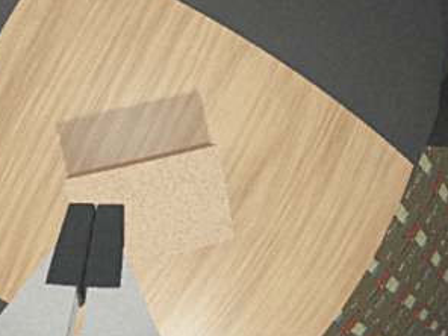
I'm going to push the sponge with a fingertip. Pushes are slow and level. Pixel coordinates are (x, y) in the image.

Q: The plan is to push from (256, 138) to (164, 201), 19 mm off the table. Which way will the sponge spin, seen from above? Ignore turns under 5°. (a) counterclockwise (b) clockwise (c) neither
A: c
